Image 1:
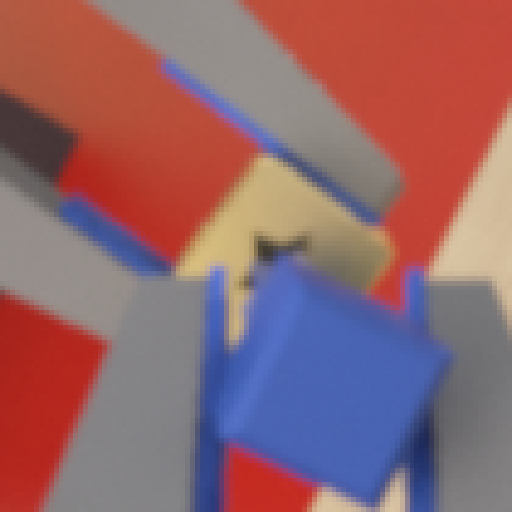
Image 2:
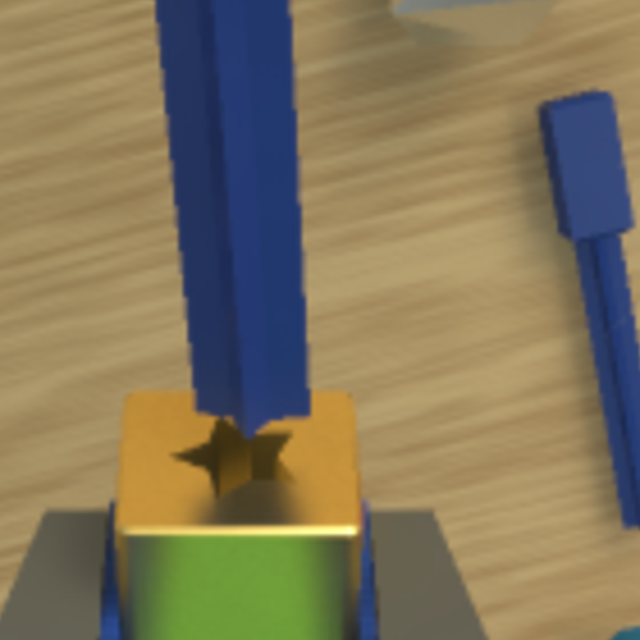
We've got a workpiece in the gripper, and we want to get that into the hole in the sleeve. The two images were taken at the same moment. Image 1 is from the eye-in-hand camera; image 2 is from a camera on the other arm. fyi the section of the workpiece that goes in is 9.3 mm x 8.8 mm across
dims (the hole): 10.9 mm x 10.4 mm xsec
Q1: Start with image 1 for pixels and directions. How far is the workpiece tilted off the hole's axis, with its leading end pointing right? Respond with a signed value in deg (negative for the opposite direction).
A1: -3
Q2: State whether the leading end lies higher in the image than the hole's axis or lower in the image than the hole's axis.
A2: lower
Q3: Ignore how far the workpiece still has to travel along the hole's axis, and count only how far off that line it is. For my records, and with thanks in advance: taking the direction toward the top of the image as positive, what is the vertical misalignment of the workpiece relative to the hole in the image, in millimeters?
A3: -1.4 mm
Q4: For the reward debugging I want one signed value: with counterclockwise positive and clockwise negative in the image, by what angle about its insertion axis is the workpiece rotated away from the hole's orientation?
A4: 10°
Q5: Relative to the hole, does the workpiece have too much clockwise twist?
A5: No.
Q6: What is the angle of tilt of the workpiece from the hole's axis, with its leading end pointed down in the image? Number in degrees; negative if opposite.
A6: 3
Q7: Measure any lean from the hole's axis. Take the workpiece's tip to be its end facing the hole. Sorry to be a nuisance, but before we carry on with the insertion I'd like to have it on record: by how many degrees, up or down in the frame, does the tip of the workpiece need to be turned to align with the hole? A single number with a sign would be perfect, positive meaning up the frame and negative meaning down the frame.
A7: +3°
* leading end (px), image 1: (278, 289)
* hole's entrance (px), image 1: (281, 271)
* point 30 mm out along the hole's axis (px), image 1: (282, 309)
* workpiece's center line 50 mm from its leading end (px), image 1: (305, 338)
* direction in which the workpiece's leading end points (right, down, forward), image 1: [-0.08, -0.14, 0.99]
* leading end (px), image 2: (255, 403)
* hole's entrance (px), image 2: (238, 456)
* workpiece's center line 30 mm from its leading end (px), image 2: (229, 48)
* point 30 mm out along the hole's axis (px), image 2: (238, 117)
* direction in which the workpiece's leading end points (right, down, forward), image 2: [0.07, 0.74, 0.67]
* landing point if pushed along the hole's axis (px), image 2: (255, 452)
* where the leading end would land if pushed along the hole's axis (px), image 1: (278, 284)
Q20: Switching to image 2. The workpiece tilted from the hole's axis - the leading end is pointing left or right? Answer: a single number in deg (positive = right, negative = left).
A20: 4
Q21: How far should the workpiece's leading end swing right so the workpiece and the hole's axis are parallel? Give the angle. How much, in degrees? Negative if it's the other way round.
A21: -4
